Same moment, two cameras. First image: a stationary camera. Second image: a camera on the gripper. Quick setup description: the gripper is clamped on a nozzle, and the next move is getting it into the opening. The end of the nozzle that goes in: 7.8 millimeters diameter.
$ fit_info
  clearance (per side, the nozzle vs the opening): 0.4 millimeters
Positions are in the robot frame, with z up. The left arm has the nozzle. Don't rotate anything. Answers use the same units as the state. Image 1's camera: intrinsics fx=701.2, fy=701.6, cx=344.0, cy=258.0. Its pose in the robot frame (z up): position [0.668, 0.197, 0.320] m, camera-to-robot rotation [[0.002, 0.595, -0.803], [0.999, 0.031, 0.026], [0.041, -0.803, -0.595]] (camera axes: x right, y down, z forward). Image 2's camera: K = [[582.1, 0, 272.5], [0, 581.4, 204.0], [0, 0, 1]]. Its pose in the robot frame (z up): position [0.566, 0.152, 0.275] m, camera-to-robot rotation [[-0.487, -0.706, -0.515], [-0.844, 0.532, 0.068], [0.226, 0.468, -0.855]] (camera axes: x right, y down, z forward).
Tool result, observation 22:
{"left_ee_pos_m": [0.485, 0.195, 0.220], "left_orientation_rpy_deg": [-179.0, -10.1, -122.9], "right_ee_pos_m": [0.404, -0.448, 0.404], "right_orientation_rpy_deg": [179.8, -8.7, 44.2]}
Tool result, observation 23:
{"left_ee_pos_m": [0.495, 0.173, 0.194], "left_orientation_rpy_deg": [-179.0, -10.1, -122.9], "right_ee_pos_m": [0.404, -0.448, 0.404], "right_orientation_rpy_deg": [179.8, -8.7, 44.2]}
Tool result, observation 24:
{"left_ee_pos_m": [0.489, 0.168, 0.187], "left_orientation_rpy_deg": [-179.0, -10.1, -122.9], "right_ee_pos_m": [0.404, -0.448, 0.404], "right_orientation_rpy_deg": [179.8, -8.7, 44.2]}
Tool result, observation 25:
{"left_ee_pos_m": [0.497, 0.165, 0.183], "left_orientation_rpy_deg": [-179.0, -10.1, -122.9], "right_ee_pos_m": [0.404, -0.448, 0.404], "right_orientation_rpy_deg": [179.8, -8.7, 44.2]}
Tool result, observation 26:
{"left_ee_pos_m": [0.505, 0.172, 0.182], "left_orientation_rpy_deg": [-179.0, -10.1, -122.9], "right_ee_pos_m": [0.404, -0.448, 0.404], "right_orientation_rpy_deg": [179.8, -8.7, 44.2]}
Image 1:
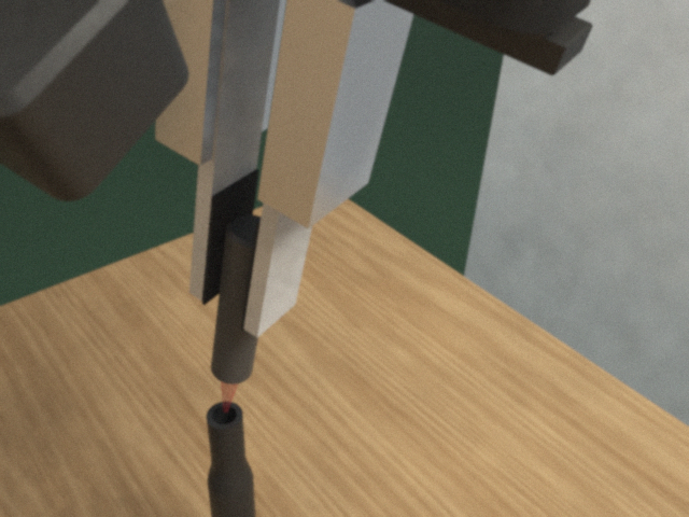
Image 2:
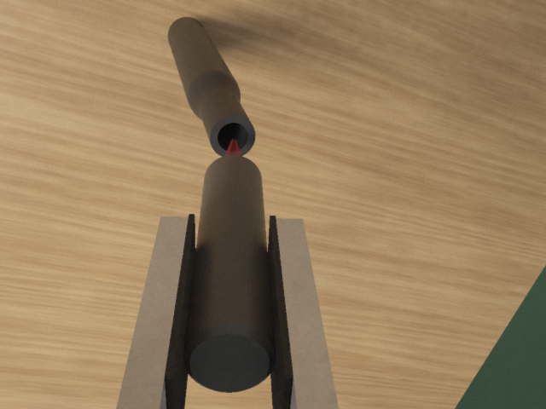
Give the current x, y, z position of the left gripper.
[0.505, 0.172, 0.182]
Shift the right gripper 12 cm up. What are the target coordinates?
[0.404, -0.448, 0.524]
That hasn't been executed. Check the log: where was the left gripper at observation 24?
[0.489, 0.168, 0.187]
